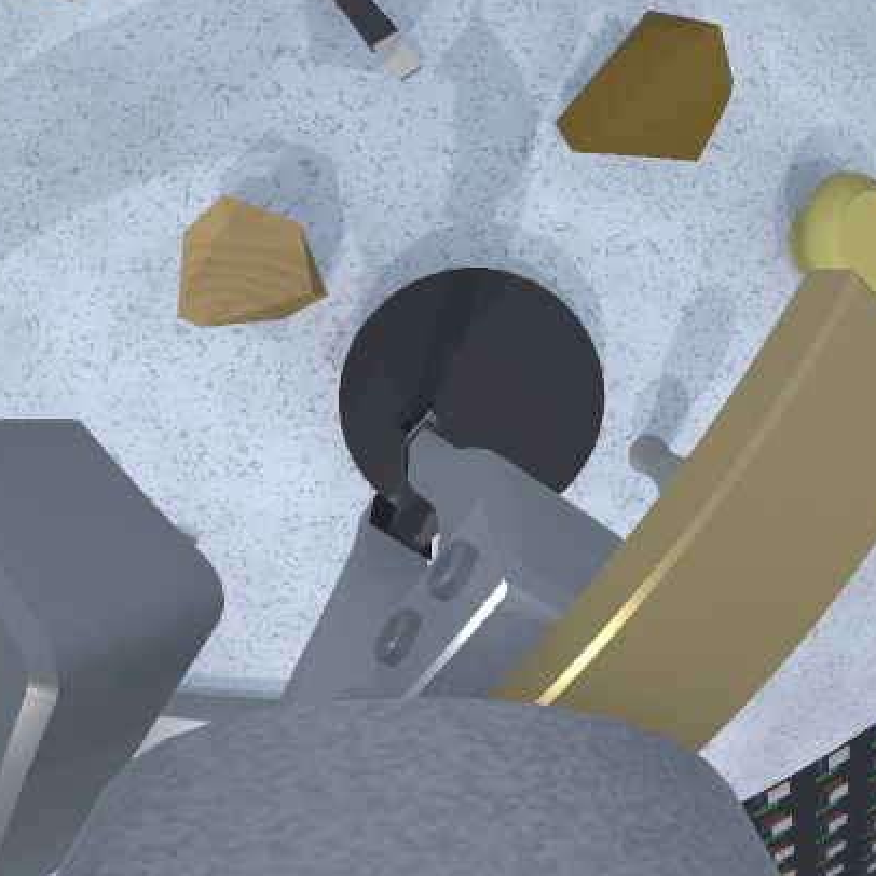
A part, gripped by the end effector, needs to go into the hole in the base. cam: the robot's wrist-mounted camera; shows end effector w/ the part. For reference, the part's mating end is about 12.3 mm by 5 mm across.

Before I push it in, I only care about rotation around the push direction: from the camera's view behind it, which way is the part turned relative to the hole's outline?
Clockwise
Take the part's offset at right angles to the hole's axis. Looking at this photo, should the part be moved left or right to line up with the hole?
It should be moved left.
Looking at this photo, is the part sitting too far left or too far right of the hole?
It's sitting too far right.
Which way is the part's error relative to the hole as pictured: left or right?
Right
